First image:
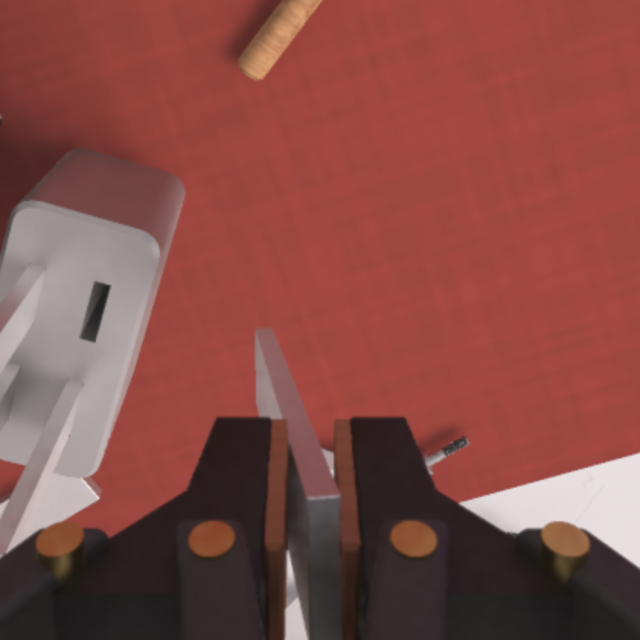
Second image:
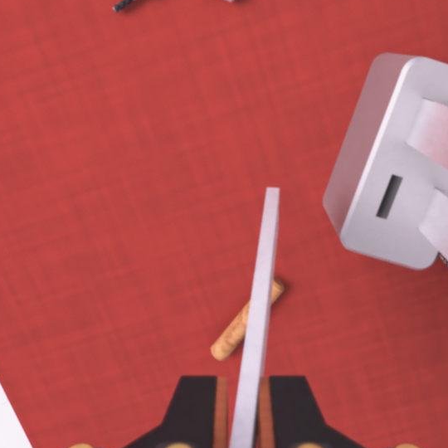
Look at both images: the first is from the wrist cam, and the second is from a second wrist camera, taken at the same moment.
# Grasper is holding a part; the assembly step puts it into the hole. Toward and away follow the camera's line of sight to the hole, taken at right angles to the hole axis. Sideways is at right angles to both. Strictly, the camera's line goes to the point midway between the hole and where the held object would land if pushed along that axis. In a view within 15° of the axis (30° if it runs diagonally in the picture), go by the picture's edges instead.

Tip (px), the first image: [264, 364]
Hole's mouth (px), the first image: [94, 312]
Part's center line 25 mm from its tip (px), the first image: [274, 399]
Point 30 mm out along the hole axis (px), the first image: [55, 388]
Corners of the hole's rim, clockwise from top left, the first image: [94, 280], [111, 285], [95, 342], [78, 338]
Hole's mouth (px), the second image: [389, 197]
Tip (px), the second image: [272, 207]
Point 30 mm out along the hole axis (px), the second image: [419, 229]
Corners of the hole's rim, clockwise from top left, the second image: [392, 174], [403, 177], [386, 219], [375, 216]
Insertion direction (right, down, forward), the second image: [0.00, -0.24, 0.97]
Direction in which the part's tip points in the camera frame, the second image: [0.13, -0.53, 0.84]
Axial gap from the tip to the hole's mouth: 18.0 mm
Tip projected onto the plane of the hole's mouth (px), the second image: [269, 190]
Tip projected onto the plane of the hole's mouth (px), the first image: [267, 320]
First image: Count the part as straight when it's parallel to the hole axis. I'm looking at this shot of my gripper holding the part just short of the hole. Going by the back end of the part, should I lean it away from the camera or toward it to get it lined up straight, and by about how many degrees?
Away from the camera, 20°
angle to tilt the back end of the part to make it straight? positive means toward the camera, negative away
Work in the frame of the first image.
-20°
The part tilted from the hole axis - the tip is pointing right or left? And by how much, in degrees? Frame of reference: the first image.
2° left
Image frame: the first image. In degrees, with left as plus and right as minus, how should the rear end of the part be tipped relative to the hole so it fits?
+2°
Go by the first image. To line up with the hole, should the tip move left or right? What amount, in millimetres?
39.4 mm left
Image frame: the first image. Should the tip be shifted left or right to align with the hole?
Left
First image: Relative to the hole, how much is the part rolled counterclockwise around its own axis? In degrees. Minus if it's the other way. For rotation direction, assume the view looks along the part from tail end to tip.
17
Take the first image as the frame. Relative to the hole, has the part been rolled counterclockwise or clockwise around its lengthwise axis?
Counterclockwise
